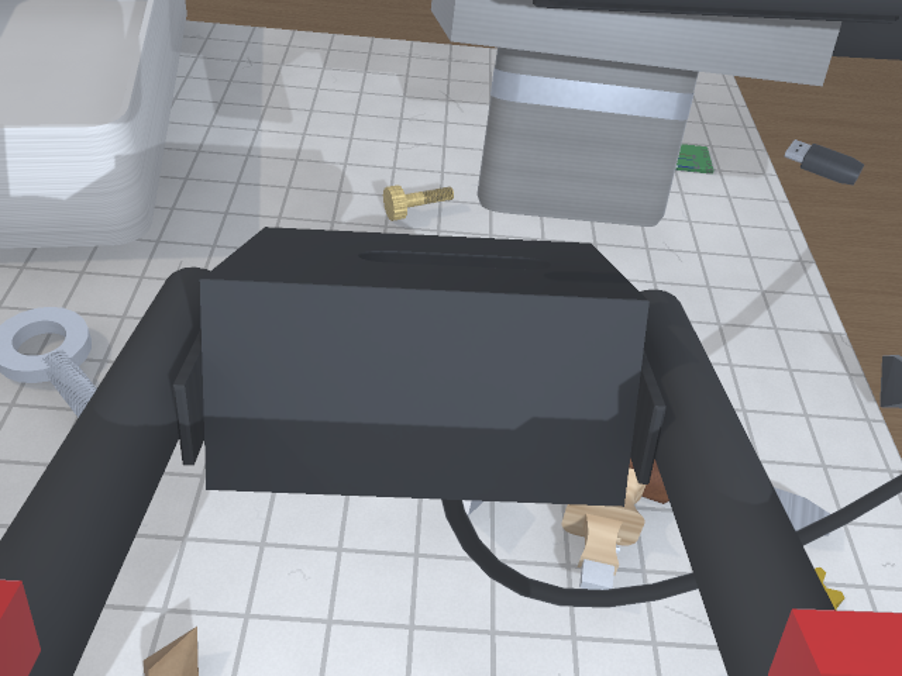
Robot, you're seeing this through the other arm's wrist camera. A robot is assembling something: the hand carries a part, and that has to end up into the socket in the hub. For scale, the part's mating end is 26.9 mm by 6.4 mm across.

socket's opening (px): (455, 259)
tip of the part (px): (569, 213)
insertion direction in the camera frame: [-0.05, 0.96, 0.28]
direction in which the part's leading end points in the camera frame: [-0.12, 0.90, 0.43]
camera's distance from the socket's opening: 13.3 cm
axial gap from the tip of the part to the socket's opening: 9.6 mm
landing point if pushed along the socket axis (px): (563, 279)
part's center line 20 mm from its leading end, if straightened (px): (583, 64)
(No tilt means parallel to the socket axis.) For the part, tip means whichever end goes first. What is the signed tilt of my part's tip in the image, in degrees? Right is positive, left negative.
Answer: -5°
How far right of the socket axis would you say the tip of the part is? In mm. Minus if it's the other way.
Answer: 16.4
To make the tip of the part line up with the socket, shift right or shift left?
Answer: left
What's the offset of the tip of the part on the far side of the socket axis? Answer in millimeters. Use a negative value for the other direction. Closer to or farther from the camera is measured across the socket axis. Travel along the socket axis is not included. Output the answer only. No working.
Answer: -9.6
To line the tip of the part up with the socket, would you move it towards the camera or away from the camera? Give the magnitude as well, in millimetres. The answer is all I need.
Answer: away, 9.6 mm
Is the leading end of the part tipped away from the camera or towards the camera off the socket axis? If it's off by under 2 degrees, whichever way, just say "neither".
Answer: away
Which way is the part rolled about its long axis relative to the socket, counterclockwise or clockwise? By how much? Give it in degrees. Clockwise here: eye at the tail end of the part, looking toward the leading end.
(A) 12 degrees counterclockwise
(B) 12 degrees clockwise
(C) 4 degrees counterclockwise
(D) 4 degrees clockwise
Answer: C
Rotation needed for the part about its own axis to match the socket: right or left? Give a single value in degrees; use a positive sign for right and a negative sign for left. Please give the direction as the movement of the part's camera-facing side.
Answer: -4
